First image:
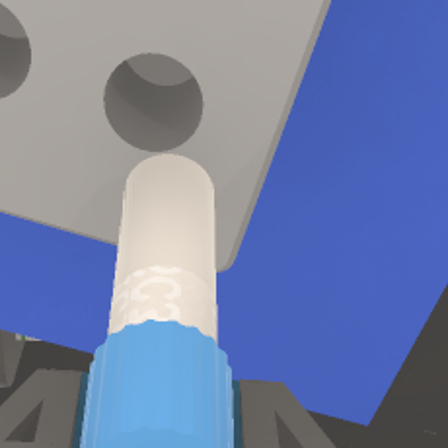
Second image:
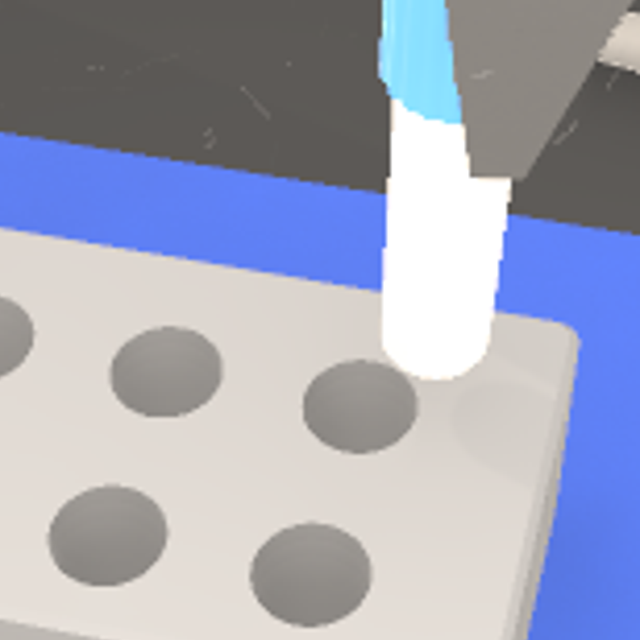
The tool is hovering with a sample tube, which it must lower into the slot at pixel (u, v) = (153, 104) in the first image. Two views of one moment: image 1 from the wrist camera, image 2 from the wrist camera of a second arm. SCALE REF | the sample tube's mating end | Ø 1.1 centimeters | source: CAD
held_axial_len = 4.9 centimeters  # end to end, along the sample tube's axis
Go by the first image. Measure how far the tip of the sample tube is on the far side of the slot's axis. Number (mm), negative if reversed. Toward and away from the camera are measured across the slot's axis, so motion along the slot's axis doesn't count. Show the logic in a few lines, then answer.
The first image: tip at (169, 191), slot at (153, 104)
The second image: tip at (433, 341), slot at (360, 406)
Let g be the gap along the axis, d the offset away from the first image's camera, and s the offset to the right in the first image
s ≈ 3.6 mm
In the first image it looks 9.4 mm out along the axis: 0.39 g + 0.92 d - 0.03 s = 9.4
In the second image it looks 6.3 mm out along the axis: 0.6 g - 0.12 d + 0.79 s = 6.3
Solving: g = 7.2 mm, d = 7.3 mm
Answer: 7.3
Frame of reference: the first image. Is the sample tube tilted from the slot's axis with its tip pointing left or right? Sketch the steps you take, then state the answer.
Tip at (169, 191)
30 mm back along its center line: (162, 346)
If it were straight, that would be at (151, 333)
The difference has a component of 13.6 px right
At about 10.01 px/mm, that's 13.6 / 10.01 = 1.4 mm
Its rear end leans asin(1.4 / 30) = 3° that way, so its tip points left
Answer: left
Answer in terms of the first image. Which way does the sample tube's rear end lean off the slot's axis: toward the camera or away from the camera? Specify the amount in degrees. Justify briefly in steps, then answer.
If it were straight, the sample tube would be seen about 27° from end-on
It's seen about 30° from end-on
Its rear end leans 30 - 27 = 3° away from the camera, so its tip points toward the camera
Answer: away, 3 deg
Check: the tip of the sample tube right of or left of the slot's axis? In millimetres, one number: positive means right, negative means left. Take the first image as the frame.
3.6
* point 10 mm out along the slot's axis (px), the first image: (147, 139)
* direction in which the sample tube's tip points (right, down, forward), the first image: [-0.01, -0.72, 0.69]
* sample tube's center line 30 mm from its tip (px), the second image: (456, 111)
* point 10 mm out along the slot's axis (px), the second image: (357, 346)
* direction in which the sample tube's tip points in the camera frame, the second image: [-0.03, 0.49, 0.87]
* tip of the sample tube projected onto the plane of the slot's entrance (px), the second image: (432, 384)
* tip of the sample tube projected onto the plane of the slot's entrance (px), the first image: (173, 165)
